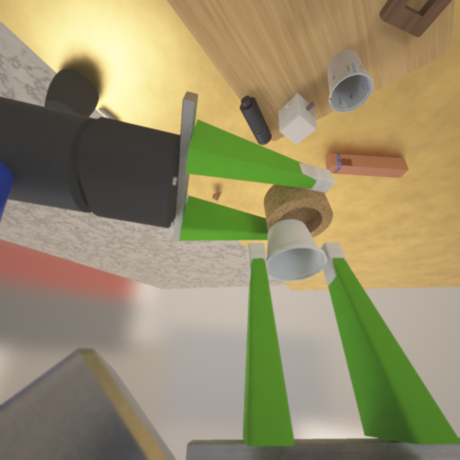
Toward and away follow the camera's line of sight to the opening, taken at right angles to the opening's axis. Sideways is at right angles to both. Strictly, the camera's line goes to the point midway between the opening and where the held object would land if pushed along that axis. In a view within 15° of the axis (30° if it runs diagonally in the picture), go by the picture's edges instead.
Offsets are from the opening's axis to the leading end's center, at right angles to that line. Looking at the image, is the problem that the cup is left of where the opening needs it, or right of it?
It's left of it.
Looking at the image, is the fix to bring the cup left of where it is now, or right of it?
The fix is to bring it right.
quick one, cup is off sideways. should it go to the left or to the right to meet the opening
to the right
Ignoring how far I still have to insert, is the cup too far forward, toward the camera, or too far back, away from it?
It's too far back.
